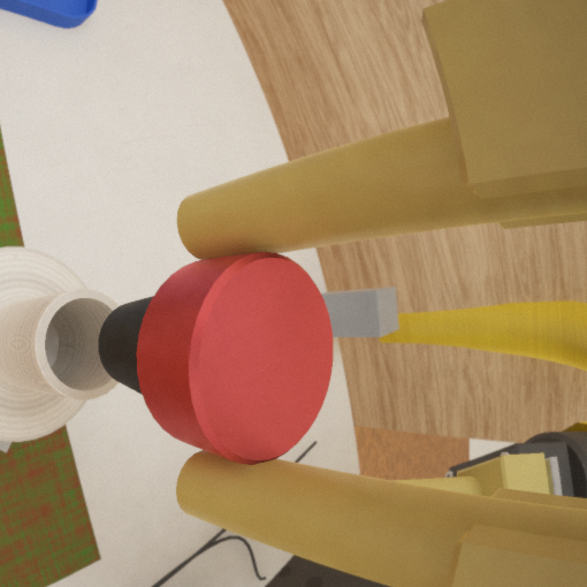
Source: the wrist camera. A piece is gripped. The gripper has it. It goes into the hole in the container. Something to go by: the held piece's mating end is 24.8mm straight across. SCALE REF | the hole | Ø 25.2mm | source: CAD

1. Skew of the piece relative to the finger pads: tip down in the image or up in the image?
Up
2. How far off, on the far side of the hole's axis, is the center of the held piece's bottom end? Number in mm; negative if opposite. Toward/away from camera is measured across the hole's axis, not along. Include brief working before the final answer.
Tip at [135, 343], hole at [87, 344]
Gap along the axis ≈ 20.4 mm
Pushed straight in, it lands at [91, 343]
Its miss has a component of 4.2 px farther from the camera
Scale that way ≈ 3.2 px/mm
Offset = 4.2 / 3.2 = 1.3 mm
So: 1.3
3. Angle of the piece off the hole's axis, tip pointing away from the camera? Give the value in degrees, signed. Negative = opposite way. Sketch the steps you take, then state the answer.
If it were straight, the piece would be seen about 36° from end-on
It's seen about 32° from end-on
Its rear end leans 36 - 32 = 4° closer to the camera, so its tip points farther from the camera
So: 4
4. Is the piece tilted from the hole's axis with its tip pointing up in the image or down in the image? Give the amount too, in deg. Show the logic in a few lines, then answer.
Tip at [135, 343]
30 mm back along its center line: [221, 354]
If it were straight, that would be at [230, 343]
The difference has a component of 10.1 px down in the image
At about 5.48 px/mm, that's 10.1 / 5.48 = 1.8 mm
Its rear end leans asin(1.8 / 30) = 3° that way, so its tip points up in the image
So: 3° up
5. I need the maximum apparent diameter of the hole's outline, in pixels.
93
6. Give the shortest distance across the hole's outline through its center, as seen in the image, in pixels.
80
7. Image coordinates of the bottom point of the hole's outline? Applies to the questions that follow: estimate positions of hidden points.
[87, 390]
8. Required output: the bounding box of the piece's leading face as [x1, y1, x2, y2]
[98, 301, 169, 385]
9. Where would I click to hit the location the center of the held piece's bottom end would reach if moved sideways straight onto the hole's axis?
[131, 344]
